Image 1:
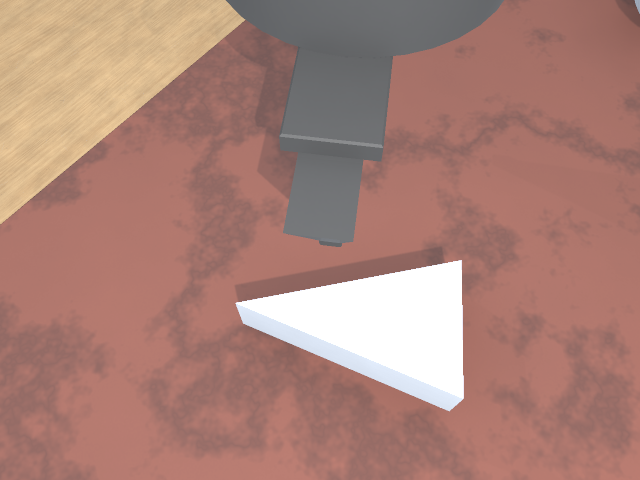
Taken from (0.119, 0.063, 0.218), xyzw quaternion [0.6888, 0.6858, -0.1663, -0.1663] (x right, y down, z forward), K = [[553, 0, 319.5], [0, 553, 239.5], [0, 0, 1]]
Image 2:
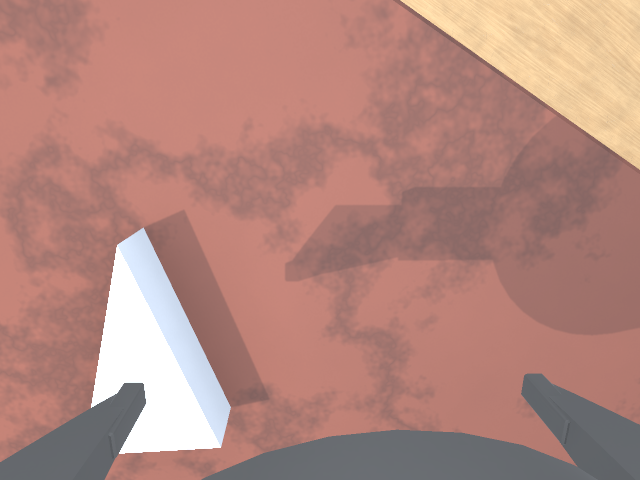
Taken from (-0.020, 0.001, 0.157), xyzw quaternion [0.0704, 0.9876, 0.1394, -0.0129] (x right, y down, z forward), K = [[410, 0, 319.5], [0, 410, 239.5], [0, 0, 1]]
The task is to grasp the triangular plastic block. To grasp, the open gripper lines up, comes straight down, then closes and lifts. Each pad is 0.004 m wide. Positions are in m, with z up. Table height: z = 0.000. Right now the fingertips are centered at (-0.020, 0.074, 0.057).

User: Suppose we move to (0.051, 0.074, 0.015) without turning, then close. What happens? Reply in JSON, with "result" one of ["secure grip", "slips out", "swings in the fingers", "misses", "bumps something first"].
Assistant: {"result": "secure grip"}
